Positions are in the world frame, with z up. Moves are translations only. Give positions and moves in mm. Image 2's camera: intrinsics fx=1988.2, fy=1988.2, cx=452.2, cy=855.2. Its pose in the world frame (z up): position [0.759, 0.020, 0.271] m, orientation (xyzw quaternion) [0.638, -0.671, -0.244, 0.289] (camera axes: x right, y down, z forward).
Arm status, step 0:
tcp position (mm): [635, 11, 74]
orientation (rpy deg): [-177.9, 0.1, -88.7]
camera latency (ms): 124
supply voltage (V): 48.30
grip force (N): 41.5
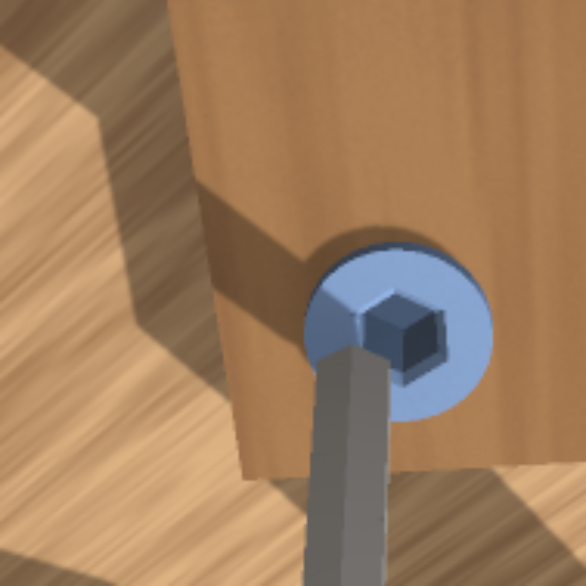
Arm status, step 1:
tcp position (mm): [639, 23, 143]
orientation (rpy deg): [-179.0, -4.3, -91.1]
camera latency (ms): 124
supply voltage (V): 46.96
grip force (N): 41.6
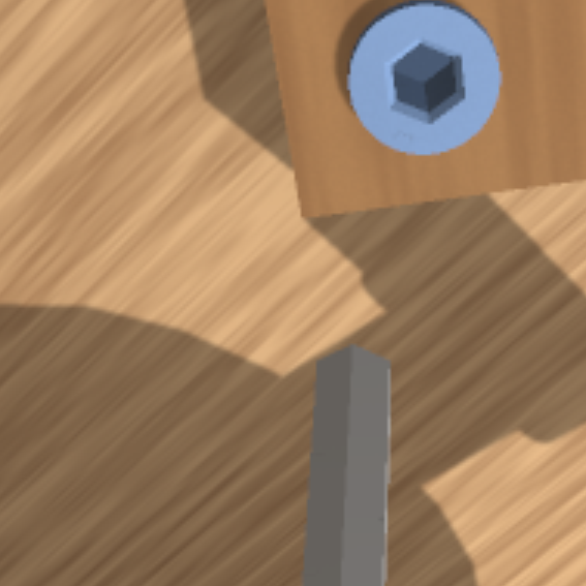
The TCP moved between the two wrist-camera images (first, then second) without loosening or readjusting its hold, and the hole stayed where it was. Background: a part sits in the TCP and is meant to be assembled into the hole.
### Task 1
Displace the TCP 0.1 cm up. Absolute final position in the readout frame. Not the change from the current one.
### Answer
[639, 23, 144]
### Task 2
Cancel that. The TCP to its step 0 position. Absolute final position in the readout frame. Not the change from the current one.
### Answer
[635, 11, 74]
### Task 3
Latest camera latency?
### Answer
124 ms
